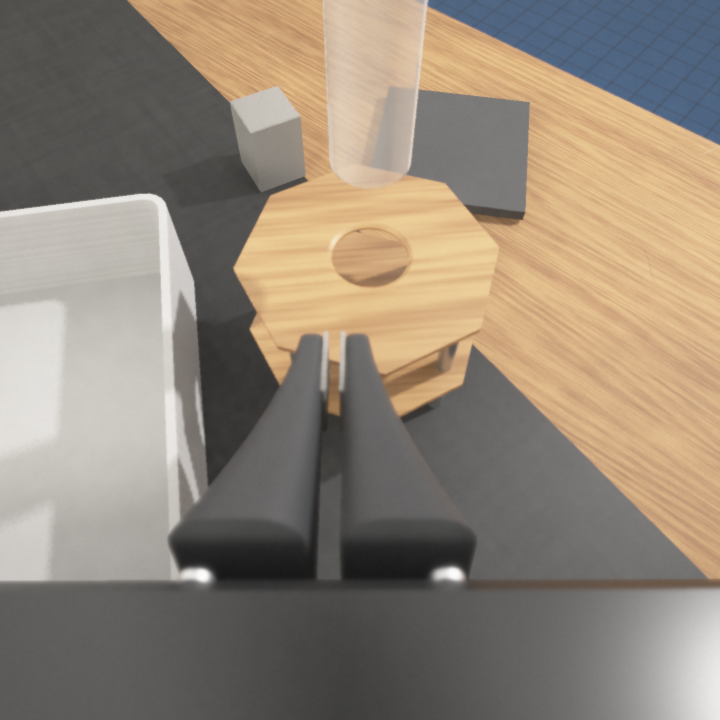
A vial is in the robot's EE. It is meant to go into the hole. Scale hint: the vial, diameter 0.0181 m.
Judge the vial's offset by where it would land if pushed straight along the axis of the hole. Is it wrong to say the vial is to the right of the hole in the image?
Yes

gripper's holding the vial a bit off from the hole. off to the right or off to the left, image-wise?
to the left
